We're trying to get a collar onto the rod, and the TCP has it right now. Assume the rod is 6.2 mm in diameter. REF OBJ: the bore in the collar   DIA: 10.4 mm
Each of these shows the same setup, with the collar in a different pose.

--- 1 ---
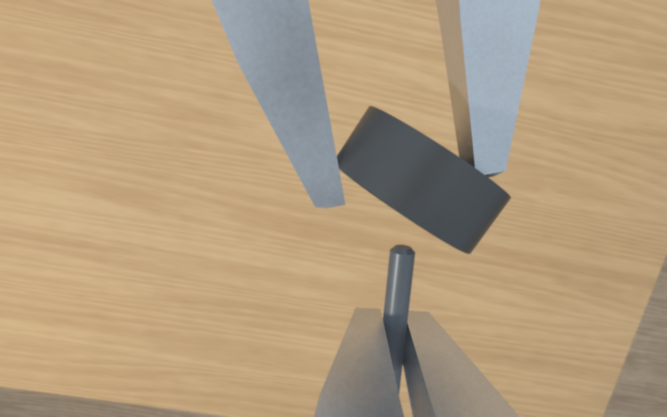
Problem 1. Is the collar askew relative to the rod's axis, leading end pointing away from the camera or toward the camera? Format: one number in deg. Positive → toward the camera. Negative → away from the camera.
6.9

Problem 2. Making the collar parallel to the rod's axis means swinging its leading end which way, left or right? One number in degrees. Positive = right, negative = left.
28.2
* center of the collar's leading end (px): (400, 206)

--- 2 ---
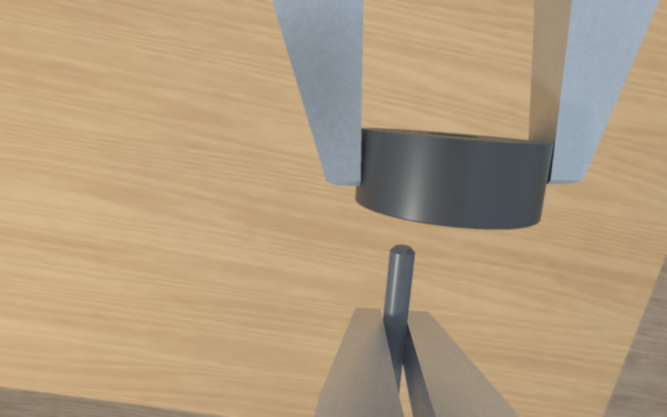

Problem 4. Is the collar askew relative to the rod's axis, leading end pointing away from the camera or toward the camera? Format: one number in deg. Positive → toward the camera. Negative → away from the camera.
0.0

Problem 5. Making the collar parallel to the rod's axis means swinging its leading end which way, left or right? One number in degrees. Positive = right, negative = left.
0.0
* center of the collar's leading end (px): (443, 207)

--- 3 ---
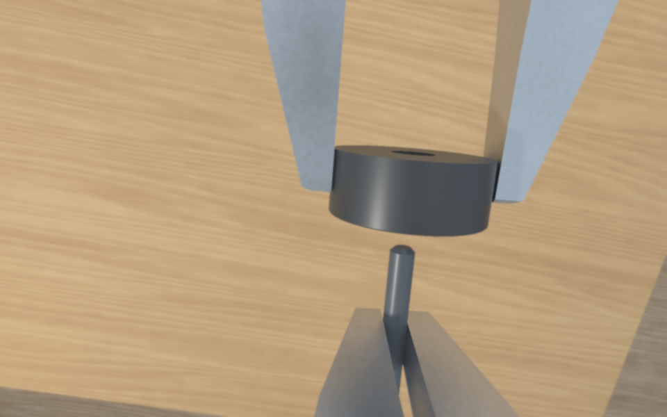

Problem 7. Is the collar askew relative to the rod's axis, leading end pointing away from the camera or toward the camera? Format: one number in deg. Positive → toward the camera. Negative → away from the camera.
0.0

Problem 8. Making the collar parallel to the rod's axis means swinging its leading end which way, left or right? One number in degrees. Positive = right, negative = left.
0.0
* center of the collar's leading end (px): (406, 215)

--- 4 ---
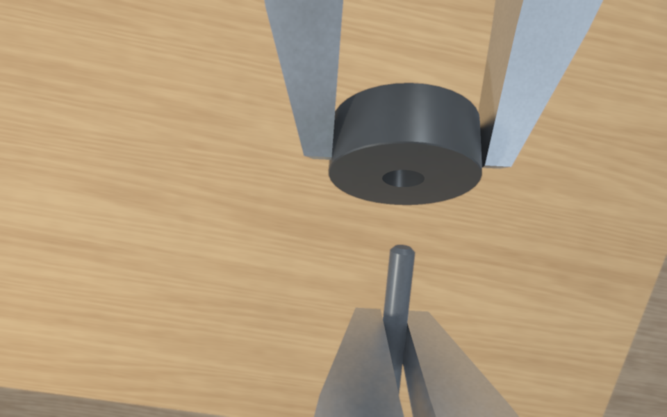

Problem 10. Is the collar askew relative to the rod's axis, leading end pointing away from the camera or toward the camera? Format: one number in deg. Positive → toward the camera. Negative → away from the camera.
31.5

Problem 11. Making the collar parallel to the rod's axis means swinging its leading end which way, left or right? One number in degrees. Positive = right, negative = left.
-4.6
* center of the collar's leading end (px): (403, 178)

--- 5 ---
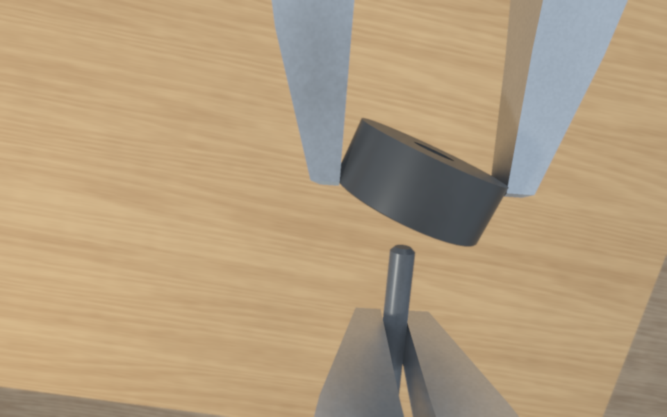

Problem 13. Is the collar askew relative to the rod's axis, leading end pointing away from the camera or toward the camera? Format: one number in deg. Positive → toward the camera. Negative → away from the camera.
-1.1

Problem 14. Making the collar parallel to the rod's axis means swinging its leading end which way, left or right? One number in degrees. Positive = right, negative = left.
20.2
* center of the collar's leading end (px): (405, 207)

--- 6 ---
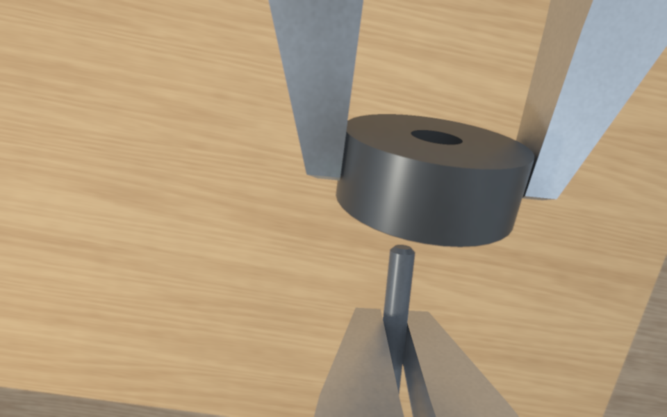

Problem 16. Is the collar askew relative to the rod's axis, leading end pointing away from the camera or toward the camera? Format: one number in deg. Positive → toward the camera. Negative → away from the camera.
-11.5

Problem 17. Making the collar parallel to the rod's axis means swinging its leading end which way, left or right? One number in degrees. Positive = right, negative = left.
4.6
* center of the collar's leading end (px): (422, 204)

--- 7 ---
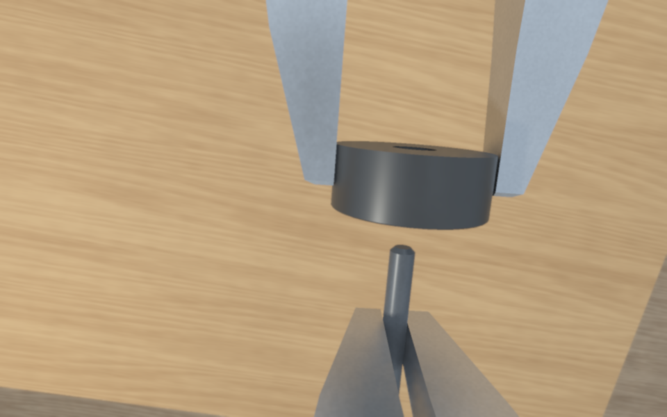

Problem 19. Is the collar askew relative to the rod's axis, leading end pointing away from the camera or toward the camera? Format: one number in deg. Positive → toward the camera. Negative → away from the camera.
0.0

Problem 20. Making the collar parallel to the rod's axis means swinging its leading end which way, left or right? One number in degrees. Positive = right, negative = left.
-0.2
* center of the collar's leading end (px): (407, 210)

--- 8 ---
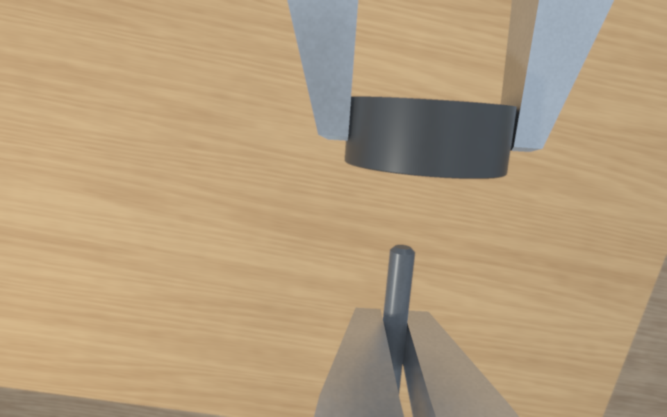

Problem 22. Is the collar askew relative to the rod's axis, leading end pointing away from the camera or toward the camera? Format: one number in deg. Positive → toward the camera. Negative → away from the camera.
-0.2

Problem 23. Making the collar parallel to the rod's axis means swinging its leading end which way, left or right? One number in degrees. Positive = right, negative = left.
-0.5
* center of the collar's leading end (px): (423, 166)
